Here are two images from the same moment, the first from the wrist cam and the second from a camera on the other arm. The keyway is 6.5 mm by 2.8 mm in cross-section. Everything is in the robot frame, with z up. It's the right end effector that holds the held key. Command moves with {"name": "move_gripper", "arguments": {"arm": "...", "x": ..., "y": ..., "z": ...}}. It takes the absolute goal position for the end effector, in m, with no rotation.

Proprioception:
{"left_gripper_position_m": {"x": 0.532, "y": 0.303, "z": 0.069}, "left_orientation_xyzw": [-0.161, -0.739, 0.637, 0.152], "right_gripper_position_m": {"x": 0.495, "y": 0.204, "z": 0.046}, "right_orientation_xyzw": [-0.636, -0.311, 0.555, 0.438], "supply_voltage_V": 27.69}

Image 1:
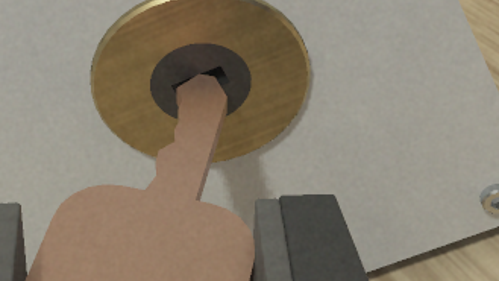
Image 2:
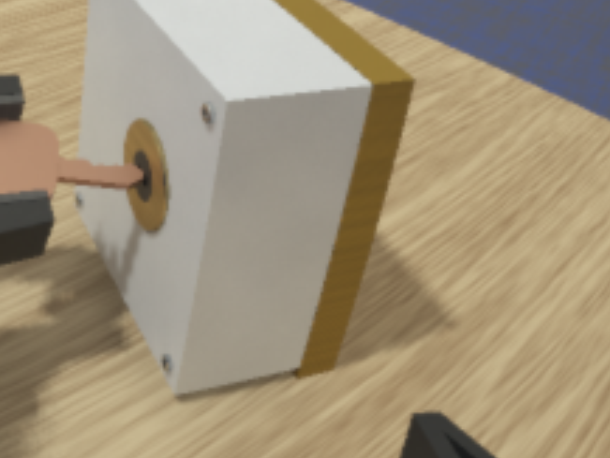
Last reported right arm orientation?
[-0.636, -0.311, 0.555, 0.438]
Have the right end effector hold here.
{"name": "move_gripper", "arguments": {"arm": "right", "x": 0.495, "y": 0.204, "z": 0.046}}
